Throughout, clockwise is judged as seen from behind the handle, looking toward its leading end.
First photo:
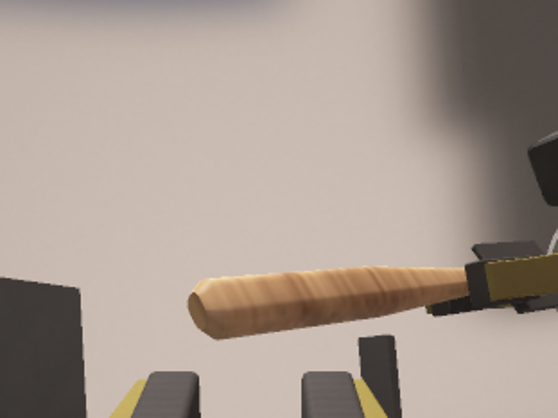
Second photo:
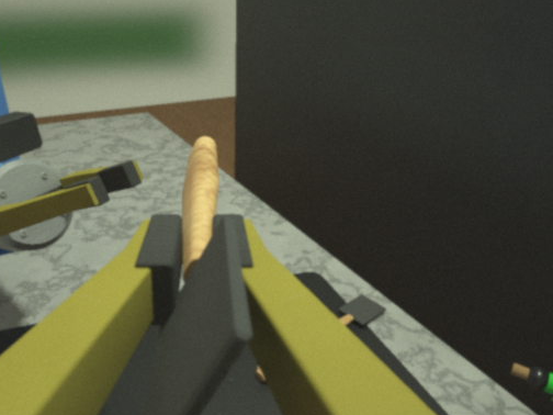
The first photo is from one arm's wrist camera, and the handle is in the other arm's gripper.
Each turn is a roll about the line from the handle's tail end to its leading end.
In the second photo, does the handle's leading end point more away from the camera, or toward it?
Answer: away
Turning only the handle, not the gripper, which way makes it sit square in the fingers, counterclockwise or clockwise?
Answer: counterclockwise
